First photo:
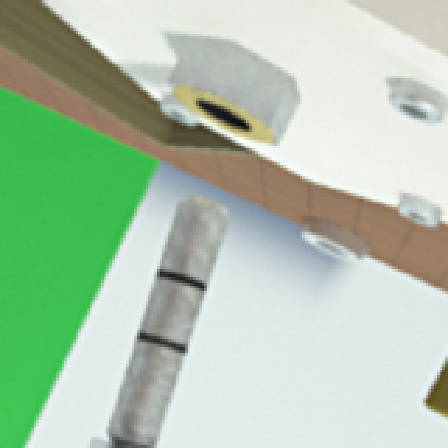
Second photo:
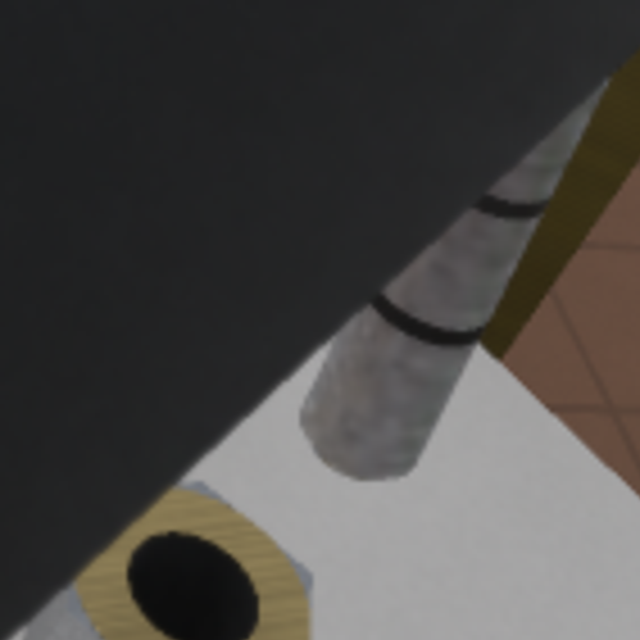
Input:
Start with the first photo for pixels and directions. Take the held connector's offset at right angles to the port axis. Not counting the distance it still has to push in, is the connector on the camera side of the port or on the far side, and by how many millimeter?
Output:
On the far side, 5.0 mm.
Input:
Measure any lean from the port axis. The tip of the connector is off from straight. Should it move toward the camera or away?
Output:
toward
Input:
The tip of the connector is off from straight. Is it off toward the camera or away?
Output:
away
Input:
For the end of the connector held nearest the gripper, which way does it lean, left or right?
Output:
right
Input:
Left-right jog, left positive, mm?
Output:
2.6 mm
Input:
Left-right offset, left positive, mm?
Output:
-2.6 mm
